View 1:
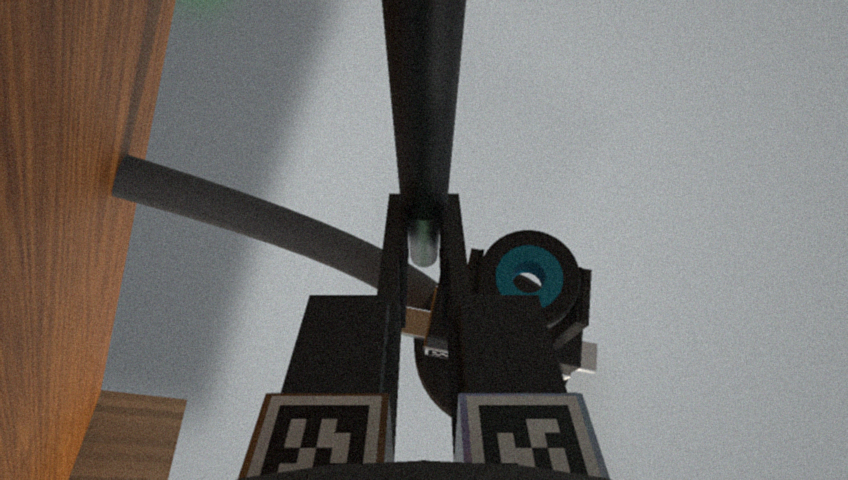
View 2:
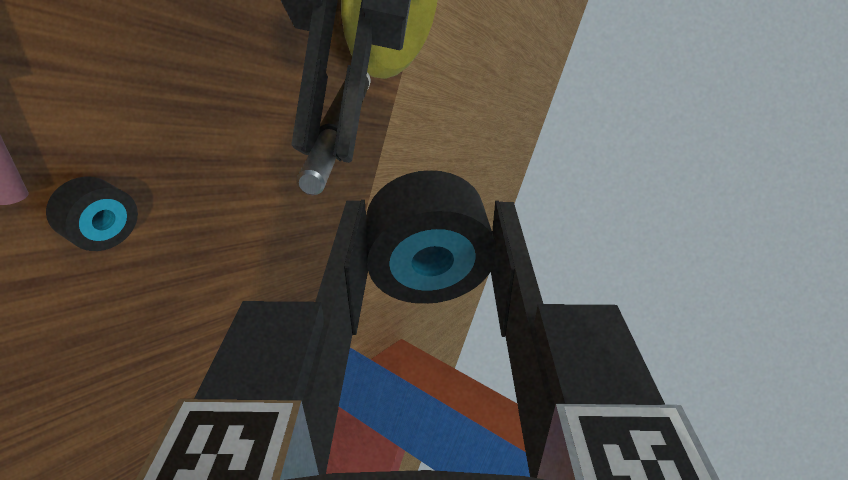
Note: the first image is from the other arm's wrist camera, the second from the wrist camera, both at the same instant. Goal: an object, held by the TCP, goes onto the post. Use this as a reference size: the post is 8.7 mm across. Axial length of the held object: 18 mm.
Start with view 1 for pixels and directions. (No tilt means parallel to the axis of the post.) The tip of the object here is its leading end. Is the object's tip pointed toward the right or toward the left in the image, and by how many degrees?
Toward the left, 6.3°
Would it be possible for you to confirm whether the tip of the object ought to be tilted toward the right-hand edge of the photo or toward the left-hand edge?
It ought to be tilted toward the right-hand edge.
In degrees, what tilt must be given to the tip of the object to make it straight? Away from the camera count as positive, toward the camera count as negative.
+9.4°
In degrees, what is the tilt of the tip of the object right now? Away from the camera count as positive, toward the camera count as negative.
-9.4°
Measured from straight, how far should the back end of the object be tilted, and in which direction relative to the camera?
9.4°, toward the camera
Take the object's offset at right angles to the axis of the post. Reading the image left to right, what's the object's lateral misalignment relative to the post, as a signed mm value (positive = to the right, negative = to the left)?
+34.2 mm
